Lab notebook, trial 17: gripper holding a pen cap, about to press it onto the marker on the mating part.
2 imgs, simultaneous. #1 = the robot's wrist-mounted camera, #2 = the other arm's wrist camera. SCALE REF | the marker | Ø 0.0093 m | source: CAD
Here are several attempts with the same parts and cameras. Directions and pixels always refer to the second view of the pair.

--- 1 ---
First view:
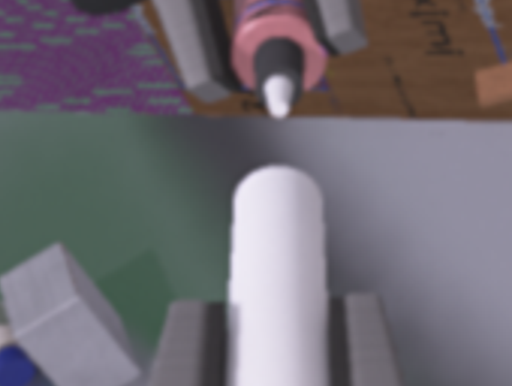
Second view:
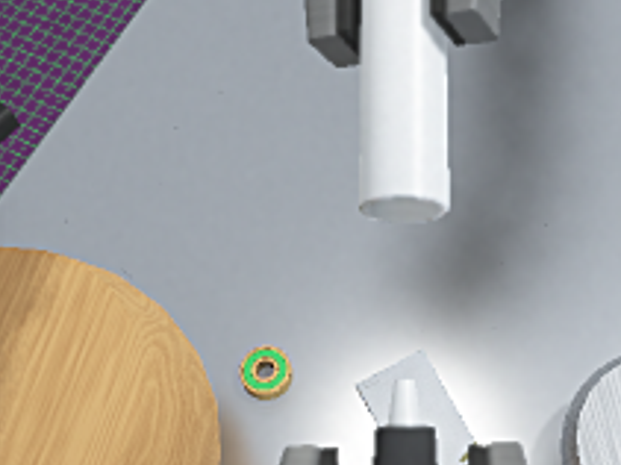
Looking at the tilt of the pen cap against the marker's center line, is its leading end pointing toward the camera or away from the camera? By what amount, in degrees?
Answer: 0°

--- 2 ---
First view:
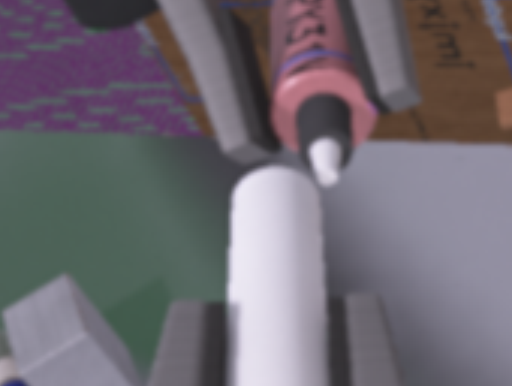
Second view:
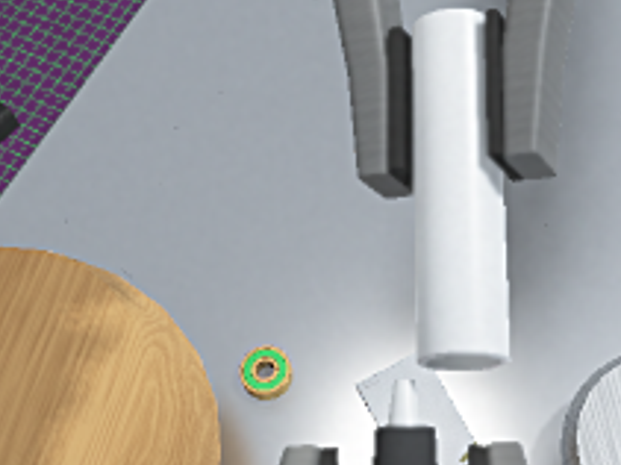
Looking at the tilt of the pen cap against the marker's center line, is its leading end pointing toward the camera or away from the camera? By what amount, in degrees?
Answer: 0°
